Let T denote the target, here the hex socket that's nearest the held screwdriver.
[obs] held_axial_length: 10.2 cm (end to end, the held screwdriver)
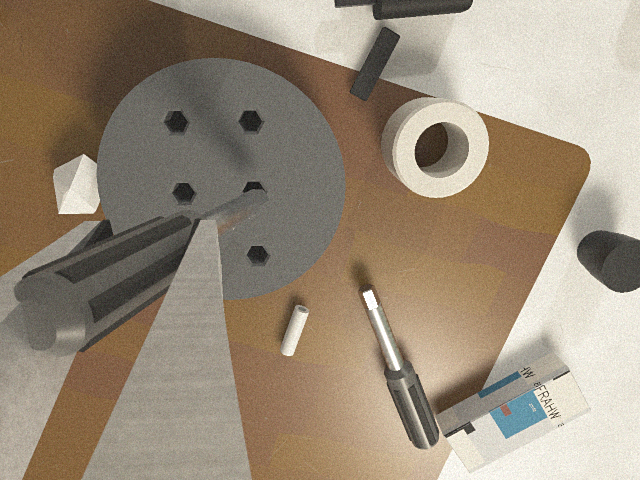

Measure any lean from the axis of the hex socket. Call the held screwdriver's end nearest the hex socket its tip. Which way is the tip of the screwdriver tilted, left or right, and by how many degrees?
Right, 17.8 degrees
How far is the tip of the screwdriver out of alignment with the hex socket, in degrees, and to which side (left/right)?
17.8 degrees, right
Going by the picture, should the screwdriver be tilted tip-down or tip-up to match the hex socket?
tip-up
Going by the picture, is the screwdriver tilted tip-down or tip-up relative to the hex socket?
tip-down
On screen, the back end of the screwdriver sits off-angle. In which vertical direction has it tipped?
Up
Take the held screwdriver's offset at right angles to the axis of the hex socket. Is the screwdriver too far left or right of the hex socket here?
right
